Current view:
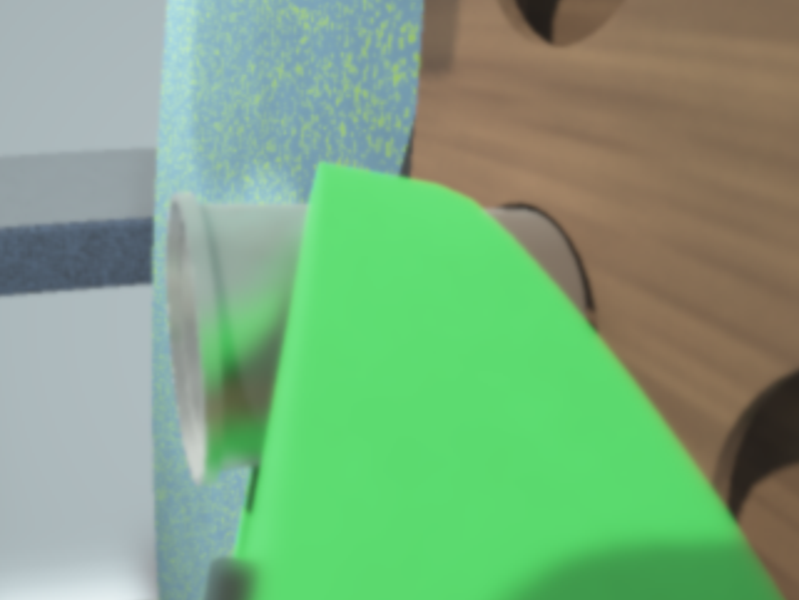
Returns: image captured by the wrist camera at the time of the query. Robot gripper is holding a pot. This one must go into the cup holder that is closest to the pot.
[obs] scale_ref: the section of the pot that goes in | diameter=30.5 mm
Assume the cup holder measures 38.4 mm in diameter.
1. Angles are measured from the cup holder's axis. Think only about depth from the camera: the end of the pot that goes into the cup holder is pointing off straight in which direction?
Toward the camera
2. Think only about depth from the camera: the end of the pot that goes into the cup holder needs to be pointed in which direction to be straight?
Away from the camera
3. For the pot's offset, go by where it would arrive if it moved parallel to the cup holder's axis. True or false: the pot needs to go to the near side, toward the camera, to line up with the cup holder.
False
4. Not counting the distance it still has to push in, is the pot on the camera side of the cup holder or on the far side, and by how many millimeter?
On the camera side, 3.4 mm.
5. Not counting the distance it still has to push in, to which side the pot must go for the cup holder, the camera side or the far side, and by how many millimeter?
To the far side, 3.4 mm.
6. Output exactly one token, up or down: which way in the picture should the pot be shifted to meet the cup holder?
down
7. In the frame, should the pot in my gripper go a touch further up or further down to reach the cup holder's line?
down
